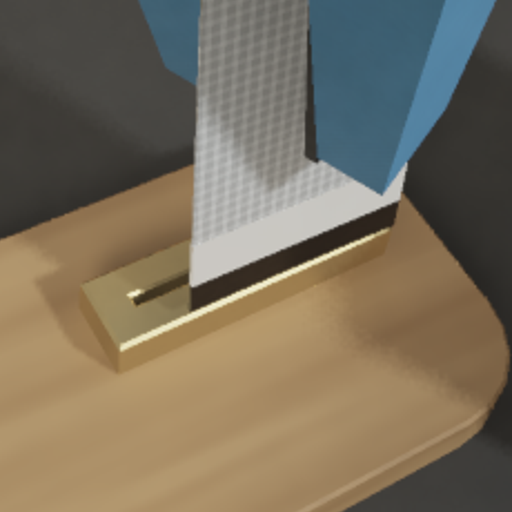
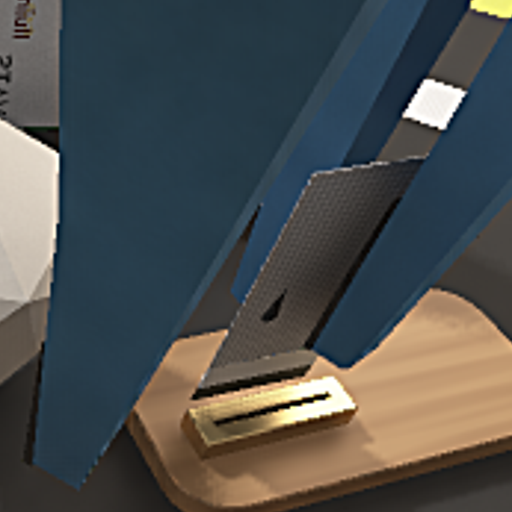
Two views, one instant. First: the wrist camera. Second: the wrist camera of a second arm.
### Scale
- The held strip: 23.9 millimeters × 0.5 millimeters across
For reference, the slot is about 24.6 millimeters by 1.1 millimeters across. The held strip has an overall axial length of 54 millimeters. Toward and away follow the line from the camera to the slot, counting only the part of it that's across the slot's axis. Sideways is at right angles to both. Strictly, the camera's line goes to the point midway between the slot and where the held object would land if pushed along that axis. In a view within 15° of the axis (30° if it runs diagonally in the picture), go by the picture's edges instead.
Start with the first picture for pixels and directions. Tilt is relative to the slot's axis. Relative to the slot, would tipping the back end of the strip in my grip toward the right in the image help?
Yes
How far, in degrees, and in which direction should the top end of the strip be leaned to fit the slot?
3.4° to the right
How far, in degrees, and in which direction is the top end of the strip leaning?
3.4° to the left
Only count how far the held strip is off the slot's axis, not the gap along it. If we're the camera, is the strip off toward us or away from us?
toward us
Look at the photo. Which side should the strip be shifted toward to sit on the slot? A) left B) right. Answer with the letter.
A
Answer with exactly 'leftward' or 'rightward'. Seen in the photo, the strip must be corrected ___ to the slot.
leftward
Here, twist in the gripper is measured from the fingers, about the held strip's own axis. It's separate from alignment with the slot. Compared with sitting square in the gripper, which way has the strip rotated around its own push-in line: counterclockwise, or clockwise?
It has rotated clockwise, by 25.7 degrees.
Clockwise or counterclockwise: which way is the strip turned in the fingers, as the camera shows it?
clockwise
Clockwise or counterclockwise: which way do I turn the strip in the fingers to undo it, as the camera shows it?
counterclockwise
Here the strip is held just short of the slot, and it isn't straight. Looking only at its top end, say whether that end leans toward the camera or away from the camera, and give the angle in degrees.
Away from the camera, 3.9°
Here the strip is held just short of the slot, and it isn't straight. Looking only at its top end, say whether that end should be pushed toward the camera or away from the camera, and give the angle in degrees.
Toward the camera, 3.9°
